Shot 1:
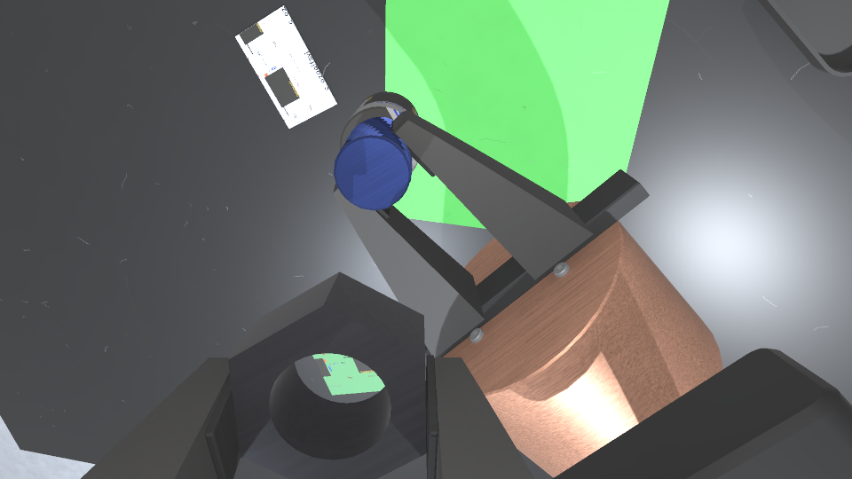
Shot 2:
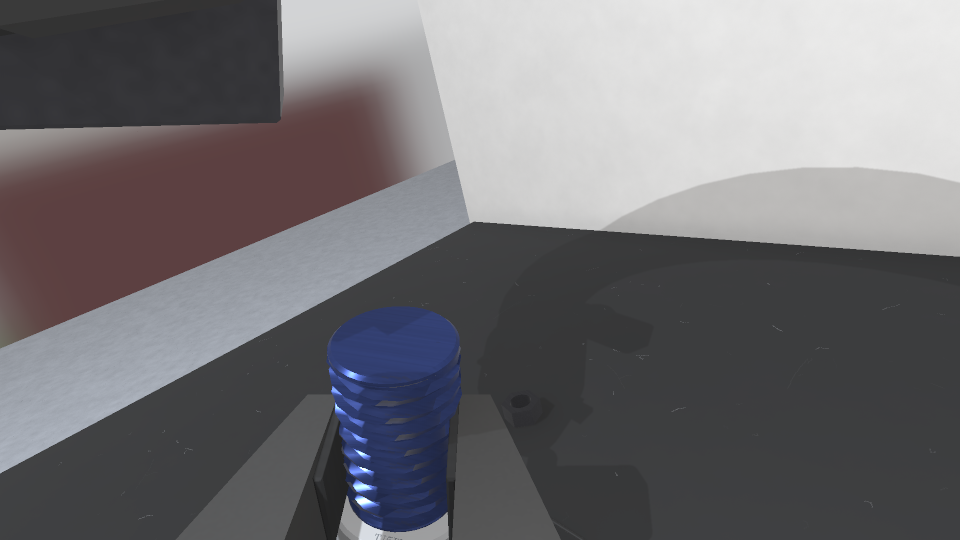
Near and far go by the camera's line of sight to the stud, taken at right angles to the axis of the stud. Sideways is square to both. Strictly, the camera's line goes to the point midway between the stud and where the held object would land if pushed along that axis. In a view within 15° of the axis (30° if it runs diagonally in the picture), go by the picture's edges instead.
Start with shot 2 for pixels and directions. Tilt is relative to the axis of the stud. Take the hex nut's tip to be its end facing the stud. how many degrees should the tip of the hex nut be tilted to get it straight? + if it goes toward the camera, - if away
-4°
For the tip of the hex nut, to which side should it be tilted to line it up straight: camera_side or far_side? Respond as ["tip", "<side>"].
["tip", "far_side"]
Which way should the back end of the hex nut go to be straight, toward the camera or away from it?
Toward the camera, by 4°.
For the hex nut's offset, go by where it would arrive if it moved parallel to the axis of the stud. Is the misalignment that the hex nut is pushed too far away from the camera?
No
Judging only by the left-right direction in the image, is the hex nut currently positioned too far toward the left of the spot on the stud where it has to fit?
Yes
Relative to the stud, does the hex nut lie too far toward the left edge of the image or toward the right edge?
It lies too far toward the left edge.
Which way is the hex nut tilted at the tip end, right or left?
Left
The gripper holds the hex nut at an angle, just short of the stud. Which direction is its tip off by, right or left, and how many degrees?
Left, 7 degrees
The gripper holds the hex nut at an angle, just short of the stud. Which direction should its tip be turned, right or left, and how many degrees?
Right, 7 degrees
